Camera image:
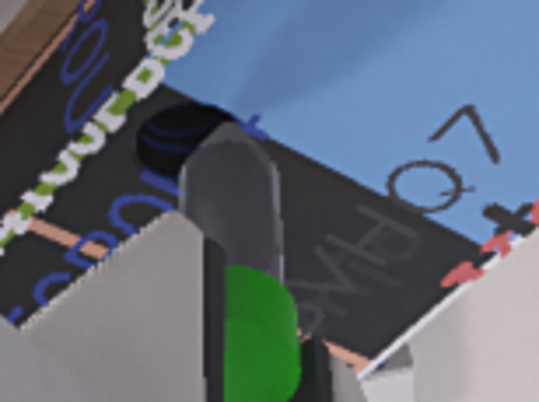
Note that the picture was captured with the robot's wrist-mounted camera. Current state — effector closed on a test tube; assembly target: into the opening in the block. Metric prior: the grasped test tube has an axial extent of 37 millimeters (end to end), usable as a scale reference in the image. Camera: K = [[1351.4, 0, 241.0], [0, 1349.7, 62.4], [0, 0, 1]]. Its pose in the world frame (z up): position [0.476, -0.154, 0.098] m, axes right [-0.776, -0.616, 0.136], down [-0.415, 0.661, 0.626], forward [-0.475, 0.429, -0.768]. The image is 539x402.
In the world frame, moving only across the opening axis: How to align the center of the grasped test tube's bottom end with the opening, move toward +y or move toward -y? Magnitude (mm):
+y, 5 mm
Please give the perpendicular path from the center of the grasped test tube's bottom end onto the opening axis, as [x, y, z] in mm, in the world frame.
[1.3, 5.2, 0.0]
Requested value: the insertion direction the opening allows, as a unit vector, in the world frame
[0.00, 0.00, -1.00]
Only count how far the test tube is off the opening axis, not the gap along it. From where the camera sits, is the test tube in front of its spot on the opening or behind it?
in front
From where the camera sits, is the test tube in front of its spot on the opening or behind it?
in front
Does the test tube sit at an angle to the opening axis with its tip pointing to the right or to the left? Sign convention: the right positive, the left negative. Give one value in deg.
6
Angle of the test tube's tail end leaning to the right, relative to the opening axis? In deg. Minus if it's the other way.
-6
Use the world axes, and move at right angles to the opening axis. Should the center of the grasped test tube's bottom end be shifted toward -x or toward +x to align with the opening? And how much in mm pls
+x, 1 mm
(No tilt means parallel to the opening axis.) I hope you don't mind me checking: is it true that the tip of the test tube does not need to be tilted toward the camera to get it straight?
No
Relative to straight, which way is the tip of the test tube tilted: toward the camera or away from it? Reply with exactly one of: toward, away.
away
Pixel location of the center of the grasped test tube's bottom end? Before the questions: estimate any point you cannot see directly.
[229, 131]
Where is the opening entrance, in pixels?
[189, 147]
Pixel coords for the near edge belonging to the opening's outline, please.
[182, 107]
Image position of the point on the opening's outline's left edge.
[136, 156]
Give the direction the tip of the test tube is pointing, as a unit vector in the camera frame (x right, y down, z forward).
[-0.01, -0.52, 0.85]
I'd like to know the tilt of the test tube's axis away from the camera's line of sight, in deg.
34°
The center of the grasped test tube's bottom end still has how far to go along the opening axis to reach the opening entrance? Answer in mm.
2 mm
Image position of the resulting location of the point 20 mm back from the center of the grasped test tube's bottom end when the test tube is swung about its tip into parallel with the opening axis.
[256, 268]
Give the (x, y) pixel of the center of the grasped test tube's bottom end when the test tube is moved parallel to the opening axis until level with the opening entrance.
[227, 121]
